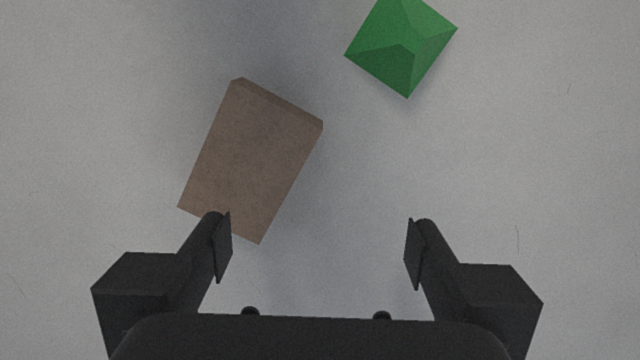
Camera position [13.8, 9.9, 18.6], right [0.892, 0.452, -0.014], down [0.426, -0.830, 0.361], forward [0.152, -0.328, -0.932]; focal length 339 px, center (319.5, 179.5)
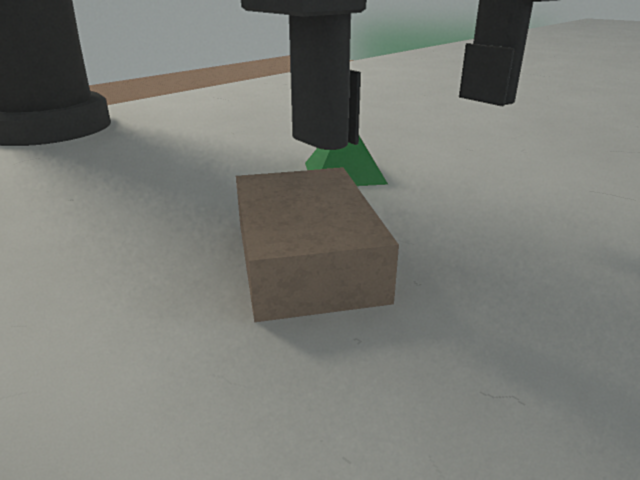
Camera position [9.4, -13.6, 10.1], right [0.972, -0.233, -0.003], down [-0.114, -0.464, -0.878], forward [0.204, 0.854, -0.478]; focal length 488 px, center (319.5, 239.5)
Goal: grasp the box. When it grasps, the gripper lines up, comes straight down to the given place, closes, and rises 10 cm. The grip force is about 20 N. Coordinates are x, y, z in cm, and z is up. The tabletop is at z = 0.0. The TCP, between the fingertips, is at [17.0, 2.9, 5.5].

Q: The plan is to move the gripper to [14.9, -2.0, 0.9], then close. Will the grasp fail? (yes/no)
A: yes

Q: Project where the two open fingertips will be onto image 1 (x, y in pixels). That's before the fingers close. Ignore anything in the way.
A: [188, 244] and [315, 248]
